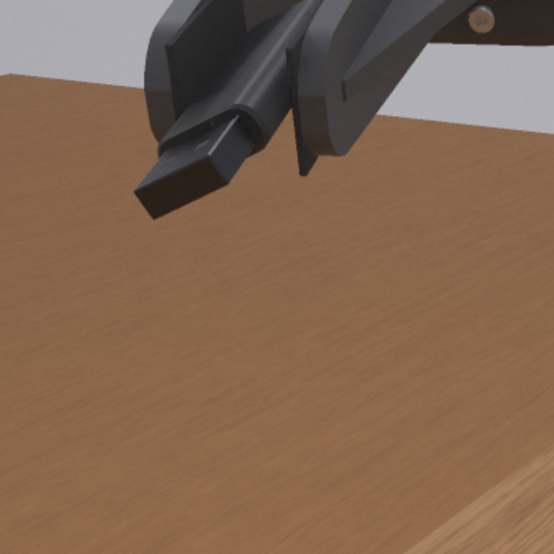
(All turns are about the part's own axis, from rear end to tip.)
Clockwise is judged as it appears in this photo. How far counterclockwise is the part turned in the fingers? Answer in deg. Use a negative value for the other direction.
+27.8

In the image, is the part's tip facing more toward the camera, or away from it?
Toward

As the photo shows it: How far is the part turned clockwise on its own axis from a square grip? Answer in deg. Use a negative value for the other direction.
-27.8

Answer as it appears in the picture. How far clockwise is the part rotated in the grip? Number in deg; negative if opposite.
-27.8

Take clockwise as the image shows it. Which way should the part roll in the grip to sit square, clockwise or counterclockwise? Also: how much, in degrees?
Clockwise, 27.8 deg
